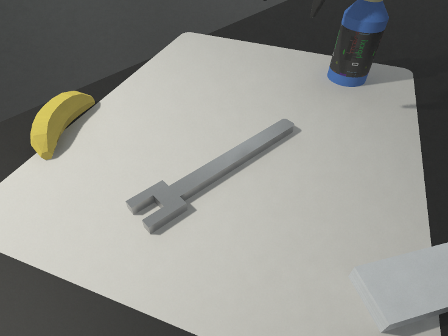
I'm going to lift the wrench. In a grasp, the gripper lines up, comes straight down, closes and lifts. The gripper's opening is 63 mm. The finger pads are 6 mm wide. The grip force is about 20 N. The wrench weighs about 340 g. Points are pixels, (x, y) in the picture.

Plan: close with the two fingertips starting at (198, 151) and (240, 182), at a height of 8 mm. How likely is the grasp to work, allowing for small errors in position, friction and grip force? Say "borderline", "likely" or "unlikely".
borderline
